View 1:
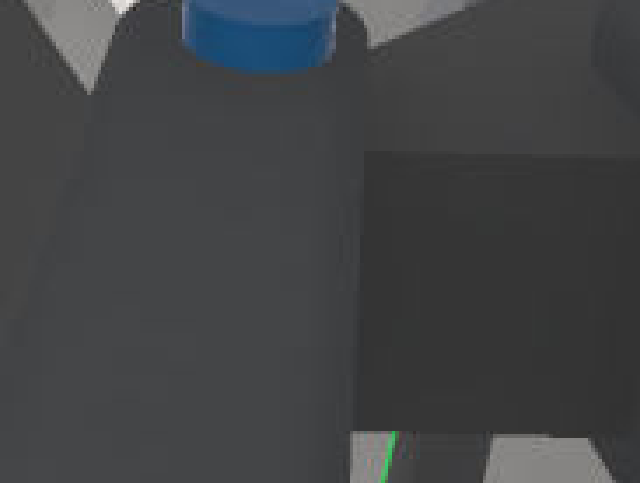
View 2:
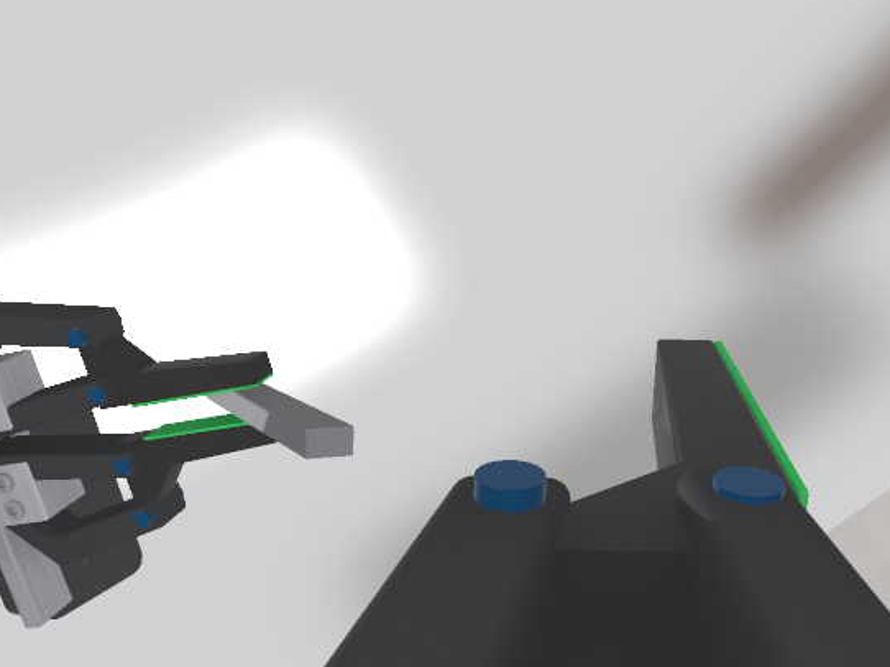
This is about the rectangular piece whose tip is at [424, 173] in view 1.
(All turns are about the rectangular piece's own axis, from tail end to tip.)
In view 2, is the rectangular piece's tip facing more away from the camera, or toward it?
Toward
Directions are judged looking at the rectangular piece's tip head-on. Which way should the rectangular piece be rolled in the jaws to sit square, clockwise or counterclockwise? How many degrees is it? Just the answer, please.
Counterclockwise, 19 degrees
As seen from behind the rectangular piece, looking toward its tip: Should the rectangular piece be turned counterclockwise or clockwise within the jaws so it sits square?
Clockwise
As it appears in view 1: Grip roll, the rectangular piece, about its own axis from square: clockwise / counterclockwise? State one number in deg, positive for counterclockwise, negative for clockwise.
19
